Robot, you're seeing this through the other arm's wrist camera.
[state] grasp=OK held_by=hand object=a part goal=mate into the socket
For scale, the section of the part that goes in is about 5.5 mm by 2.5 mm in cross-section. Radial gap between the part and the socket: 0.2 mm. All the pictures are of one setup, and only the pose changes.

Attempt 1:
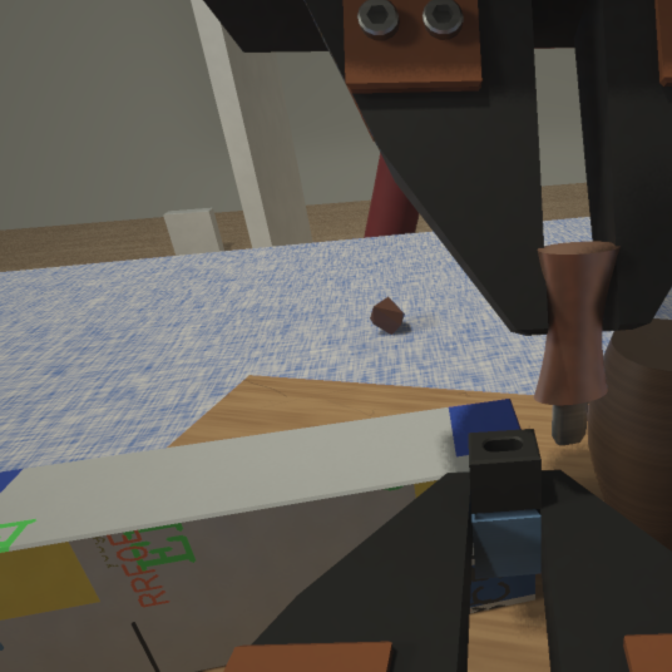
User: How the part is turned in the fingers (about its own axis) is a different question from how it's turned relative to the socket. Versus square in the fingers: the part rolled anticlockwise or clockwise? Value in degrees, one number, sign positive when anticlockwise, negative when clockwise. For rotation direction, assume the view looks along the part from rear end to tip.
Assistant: 10.3
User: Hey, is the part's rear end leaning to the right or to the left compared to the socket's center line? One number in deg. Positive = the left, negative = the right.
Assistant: -1.4
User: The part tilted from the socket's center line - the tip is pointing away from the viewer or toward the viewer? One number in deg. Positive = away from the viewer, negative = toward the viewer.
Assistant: 1.6
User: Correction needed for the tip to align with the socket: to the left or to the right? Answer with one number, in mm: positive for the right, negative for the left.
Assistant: -9.9
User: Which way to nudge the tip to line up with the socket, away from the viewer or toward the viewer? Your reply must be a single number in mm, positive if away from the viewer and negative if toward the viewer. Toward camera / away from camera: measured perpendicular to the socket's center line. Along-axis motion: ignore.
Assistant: -0.9
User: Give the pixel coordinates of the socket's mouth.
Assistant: (503, 443)
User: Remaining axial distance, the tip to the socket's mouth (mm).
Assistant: 0.2 mm

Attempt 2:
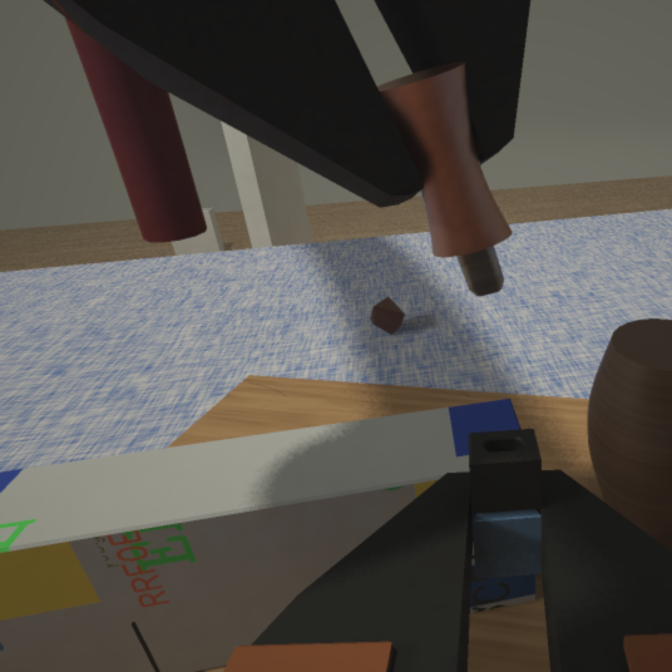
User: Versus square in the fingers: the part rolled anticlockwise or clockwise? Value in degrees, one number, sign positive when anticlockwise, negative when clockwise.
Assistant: -26.9
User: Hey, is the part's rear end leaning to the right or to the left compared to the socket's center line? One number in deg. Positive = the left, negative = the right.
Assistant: 13.8
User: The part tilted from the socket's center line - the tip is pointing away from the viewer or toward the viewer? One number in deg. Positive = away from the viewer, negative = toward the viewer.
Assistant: 15.8
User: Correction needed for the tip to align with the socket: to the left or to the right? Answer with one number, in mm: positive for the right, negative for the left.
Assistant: 1.5
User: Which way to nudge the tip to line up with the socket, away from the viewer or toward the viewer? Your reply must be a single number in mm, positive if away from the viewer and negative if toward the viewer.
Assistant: -5.4
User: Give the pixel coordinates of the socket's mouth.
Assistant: (503, 443)
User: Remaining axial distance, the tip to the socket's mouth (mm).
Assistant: 22.9 mm

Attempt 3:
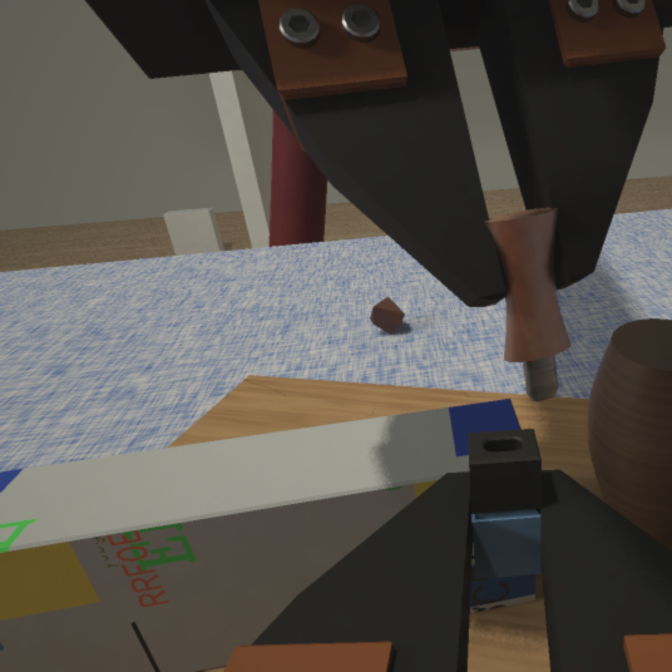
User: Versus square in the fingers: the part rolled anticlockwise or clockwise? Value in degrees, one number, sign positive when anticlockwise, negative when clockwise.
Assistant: -0.1
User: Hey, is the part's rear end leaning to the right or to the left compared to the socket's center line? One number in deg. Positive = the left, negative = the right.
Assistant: 6.3
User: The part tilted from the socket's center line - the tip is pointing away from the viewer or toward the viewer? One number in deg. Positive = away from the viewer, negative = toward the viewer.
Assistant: -0.7
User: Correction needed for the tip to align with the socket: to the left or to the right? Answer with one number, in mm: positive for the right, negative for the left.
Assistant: -6.4
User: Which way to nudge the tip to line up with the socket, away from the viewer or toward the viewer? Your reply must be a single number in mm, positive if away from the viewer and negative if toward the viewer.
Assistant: -8.2
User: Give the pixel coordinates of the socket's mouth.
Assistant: (503, 443)
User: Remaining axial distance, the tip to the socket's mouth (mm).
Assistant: 3.2 mm

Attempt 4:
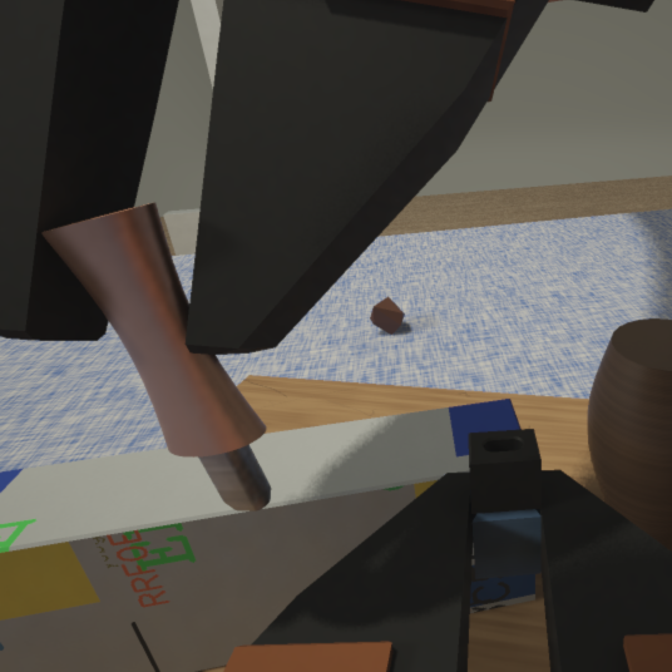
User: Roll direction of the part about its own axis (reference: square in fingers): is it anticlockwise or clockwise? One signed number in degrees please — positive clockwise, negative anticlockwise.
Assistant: 20.3
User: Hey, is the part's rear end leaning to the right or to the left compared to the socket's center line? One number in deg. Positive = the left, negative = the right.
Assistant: 12.5
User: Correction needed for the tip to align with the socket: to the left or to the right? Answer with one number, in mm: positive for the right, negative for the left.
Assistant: 30.5
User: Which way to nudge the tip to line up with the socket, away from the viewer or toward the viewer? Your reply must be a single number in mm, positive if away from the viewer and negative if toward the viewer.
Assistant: 16.1
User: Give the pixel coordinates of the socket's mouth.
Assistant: (503, 443)
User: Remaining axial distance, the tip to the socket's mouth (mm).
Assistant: 10.3 mm

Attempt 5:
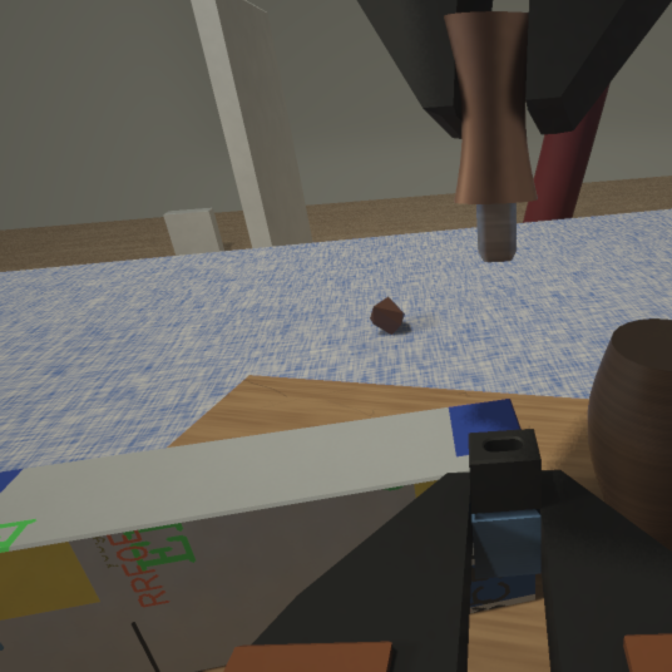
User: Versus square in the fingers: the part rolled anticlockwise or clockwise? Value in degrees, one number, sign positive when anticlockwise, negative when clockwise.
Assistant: 22.2
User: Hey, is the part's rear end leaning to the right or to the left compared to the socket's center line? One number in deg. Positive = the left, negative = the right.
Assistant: 0.0
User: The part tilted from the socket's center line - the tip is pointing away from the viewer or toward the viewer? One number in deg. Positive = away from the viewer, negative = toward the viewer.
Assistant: 0.0
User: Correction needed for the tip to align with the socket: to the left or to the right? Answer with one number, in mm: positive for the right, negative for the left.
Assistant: 0.1
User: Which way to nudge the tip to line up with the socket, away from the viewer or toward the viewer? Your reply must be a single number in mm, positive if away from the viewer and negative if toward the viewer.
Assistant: -3.9
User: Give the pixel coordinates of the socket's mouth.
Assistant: (503, 443)
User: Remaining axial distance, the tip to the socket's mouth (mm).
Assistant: 27.9 mm

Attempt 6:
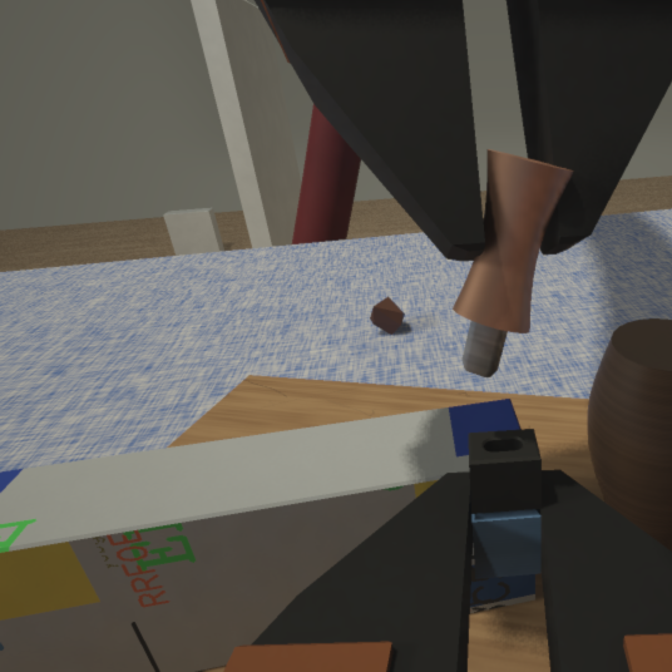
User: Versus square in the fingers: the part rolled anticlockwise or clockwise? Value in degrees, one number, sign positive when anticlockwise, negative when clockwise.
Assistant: -26.6
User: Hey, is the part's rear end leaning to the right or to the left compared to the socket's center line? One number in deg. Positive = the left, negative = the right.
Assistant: -14.7
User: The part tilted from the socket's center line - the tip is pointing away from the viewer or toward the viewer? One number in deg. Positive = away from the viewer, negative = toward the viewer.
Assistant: -0.4
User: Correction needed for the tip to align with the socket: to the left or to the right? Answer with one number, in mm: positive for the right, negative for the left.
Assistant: 3.4
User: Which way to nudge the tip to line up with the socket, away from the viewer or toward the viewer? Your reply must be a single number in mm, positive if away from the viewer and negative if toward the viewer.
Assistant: -0.4
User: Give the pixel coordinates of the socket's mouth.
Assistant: (503, 443)
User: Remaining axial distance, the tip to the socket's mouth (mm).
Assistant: 12.3 mm

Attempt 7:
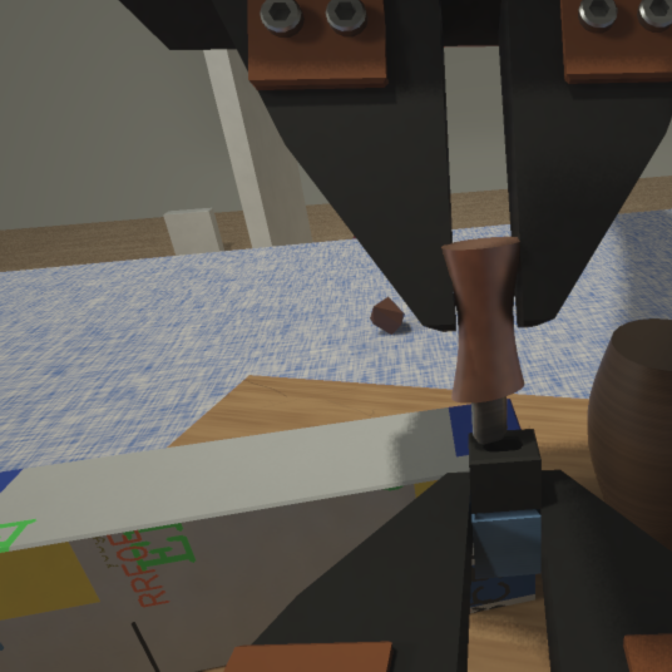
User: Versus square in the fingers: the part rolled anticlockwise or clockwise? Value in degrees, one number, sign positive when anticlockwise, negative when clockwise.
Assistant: 18.8
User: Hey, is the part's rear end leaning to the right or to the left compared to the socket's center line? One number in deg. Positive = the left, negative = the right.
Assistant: 0.0
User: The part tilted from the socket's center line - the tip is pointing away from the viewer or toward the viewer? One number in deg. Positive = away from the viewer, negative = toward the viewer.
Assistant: 0.0
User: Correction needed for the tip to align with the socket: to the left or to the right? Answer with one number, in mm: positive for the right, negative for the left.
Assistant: 1.9
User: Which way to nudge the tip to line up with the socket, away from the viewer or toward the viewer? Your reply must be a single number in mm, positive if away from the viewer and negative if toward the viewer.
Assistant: -0.2
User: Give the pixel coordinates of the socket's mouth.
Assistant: (503, 443)
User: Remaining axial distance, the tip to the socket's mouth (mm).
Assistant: 0.9 mm

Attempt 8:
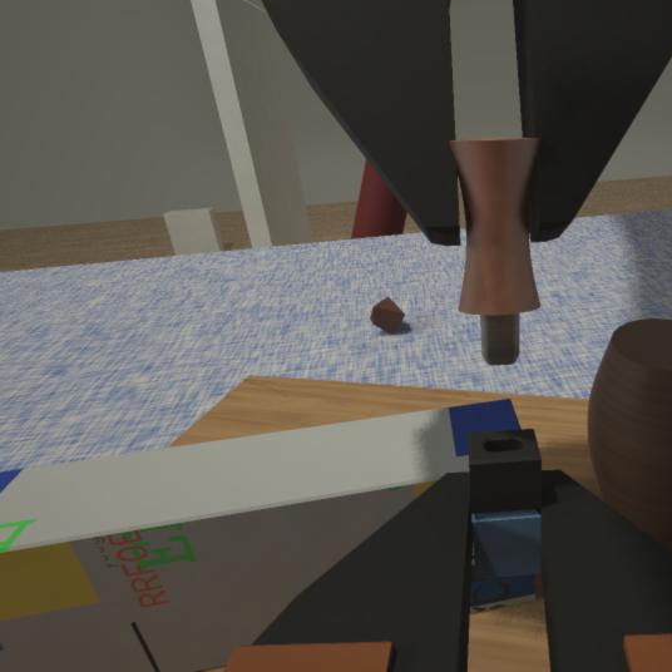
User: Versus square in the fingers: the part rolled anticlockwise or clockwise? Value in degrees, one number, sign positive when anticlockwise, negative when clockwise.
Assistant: 0.0
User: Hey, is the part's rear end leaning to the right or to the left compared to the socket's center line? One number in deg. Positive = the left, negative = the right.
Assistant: 0.0
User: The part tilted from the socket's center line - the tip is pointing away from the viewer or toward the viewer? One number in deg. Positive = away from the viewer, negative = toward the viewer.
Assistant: 0.0
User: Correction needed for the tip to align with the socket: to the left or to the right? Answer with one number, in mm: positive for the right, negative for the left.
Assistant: 0.0
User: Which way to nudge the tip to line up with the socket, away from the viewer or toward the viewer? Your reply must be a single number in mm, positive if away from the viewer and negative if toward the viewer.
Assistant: 0.0
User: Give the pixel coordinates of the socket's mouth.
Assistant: (503, 443)
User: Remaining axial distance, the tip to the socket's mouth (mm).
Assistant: 13.9 mm
